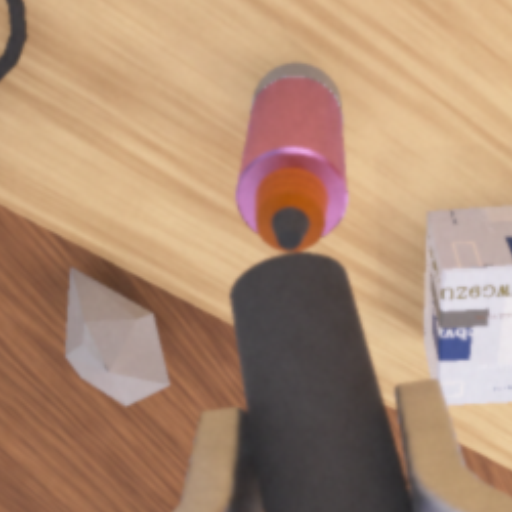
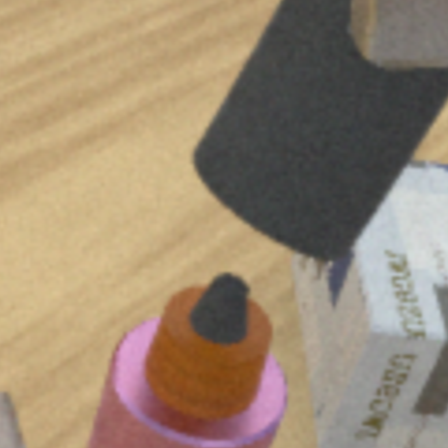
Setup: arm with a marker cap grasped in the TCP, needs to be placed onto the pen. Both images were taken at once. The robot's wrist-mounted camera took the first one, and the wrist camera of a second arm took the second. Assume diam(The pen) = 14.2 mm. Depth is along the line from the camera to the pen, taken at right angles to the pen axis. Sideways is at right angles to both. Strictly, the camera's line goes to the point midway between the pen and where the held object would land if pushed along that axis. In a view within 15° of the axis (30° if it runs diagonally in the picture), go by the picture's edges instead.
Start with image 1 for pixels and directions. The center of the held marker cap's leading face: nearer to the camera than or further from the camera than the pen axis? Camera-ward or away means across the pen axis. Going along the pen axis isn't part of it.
Further
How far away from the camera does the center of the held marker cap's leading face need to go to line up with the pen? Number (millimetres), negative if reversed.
-1.5
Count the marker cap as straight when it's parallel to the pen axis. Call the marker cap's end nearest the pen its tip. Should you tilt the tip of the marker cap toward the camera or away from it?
away
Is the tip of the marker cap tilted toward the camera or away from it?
toward
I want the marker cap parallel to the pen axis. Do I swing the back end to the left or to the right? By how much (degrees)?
Left, 13°
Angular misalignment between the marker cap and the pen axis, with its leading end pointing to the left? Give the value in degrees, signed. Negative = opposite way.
+13
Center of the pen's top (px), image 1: (289, 240)
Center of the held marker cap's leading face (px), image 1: (289, 288)
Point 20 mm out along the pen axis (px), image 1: (285, 313)
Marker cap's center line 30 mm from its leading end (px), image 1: (327, 464)
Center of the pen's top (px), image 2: (230, 285)
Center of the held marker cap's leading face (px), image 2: (270, 203)
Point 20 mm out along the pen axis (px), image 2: (275, 135)
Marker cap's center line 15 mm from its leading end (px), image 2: (344, 83)
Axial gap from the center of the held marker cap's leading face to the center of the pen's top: 11.6 mm
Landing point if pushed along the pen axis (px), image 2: (244, 286)
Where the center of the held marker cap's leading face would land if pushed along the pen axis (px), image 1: (291, 247)
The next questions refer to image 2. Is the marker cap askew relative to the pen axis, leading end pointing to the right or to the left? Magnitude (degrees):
Left, 15°
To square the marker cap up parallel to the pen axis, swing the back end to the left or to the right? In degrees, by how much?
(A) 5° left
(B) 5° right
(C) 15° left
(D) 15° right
C
